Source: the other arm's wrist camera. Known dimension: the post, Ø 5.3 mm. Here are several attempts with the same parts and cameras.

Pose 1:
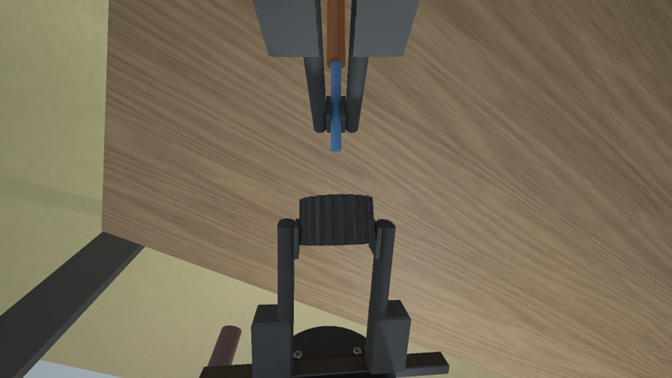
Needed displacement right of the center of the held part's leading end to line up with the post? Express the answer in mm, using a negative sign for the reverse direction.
-0.1

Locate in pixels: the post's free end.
[336, 150]

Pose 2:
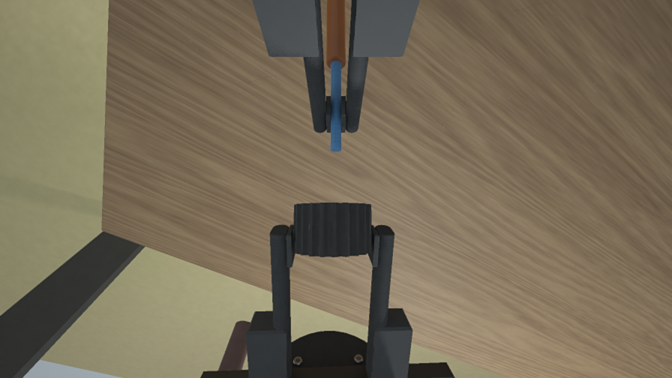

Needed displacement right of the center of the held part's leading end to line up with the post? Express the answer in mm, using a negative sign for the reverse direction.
1.5

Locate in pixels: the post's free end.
[336, 150]

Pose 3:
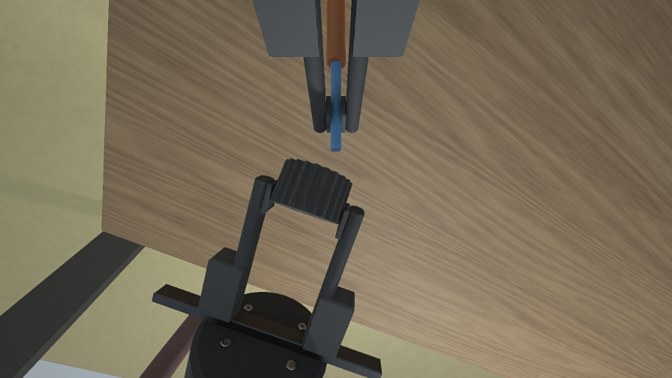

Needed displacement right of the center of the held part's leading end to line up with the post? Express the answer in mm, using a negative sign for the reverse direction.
8.0

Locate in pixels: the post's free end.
[336, 150]

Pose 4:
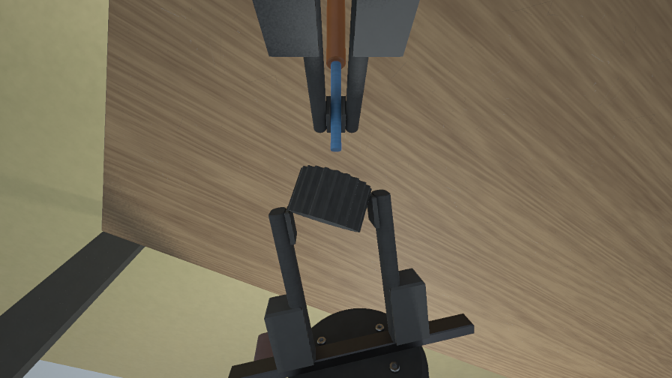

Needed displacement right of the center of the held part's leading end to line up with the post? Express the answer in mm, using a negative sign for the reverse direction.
-0.1

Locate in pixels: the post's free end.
[336, 150]

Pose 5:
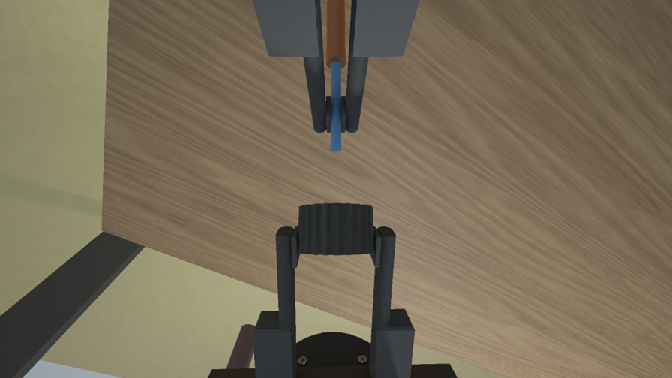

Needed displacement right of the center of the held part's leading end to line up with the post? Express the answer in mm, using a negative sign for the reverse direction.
0.0

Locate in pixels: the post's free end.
[336, 150]

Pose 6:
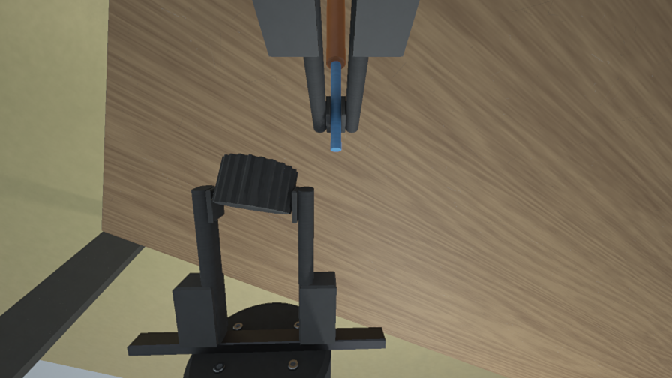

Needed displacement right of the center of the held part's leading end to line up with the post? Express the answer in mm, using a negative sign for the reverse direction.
34.3

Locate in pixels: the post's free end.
[336, 150]

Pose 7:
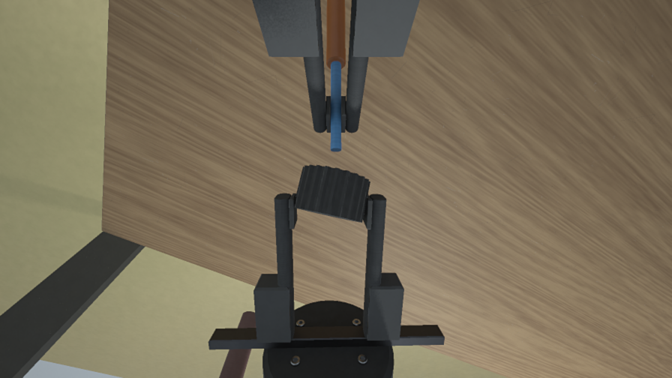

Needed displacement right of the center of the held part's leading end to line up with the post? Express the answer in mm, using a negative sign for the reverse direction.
-0.2

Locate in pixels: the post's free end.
[336, 150]

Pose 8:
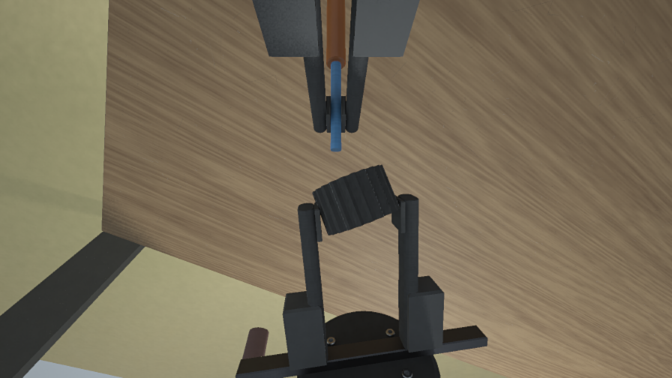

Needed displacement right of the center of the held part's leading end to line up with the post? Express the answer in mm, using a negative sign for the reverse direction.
-5.2

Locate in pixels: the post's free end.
[336, 150]
